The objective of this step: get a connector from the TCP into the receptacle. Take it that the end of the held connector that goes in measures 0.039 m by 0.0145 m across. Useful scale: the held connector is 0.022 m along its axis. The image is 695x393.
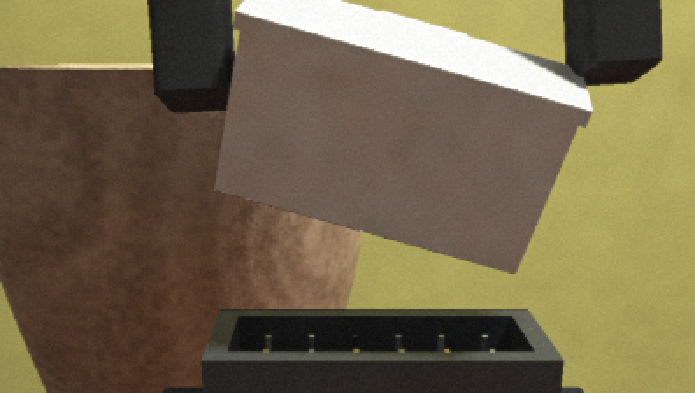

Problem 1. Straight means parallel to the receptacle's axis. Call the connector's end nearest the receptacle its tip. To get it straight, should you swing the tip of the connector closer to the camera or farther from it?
closer
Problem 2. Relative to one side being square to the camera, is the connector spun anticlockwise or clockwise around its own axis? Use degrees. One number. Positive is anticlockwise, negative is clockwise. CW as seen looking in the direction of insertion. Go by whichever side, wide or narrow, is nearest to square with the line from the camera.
1
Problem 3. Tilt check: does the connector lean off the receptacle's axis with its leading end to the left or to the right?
Left
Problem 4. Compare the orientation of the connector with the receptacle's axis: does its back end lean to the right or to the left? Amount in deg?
Right, 14°
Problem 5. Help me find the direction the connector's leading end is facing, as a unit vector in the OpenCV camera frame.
[-0.22, 0.77, 0.59]
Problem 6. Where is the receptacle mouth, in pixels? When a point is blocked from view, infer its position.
(378, 332)
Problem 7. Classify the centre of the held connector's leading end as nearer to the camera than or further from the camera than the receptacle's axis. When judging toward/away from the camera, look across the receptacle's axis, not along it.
Further
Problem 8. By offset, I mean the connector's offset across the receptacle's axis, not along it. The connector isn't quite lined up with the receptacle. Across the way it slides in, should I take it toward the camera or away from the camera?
toward
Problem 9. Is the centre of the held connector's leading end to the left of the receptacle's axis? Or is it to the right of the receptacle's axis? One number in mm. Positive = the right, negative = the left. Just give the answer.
-1.2
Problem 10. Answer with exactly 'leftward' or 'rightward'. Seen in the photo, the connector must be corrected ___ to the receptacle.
rightward
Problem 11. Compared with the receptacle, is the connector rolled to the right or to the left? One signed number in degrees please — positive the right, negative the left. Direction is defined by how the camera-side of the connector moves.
-7
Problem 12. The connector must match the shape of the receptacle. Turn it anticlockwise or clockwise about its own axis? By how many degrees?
Anticlockwise, 7°
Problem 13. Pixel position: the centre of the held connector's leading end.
(371, 208)
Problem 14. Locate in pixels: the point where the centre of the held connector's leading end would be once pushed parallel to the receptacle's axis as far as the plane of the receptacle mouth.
(369, 325)
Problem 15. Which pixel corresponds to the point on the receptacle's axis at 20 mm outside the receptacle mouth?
(381, 184)
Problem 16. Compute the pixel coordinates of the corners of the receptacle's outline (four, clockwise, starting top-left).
(238, 315), (512, 315), (535, 351), (227, 351)
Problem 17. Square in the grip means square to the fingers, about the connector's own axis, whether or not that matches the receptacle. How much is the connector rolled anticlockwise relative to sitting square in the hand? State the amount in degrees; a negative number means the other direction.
-10
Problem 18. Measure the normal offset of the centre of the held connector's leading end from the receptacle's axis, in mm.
3.0 mm
